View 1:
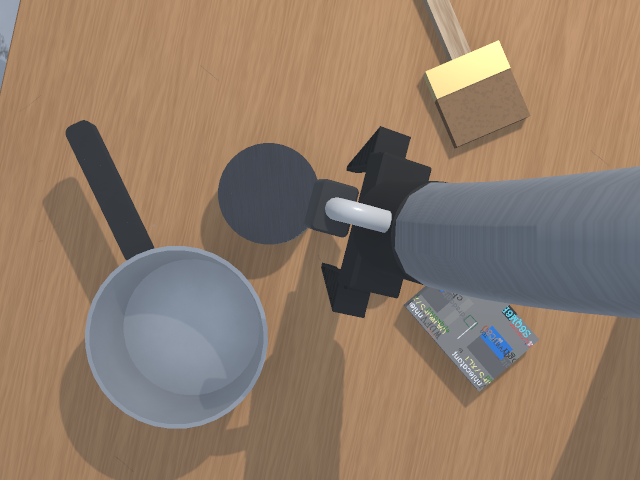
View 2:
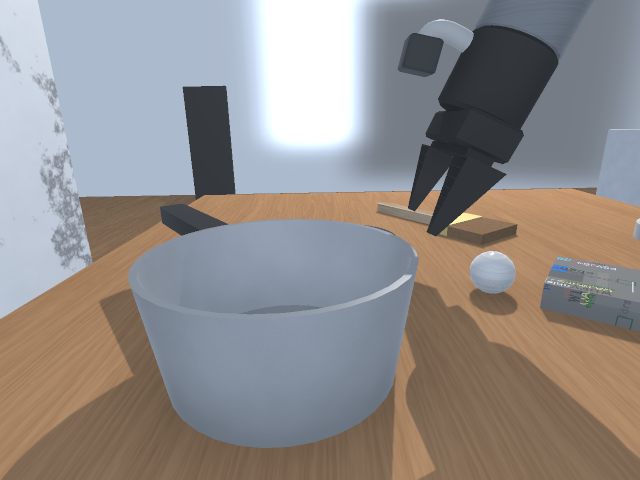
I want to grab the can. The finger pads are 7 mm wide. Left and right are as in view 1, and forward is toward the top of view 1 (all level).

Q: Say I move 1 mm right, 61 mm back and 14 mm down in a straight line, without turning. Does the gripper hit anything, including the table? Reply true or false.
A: false
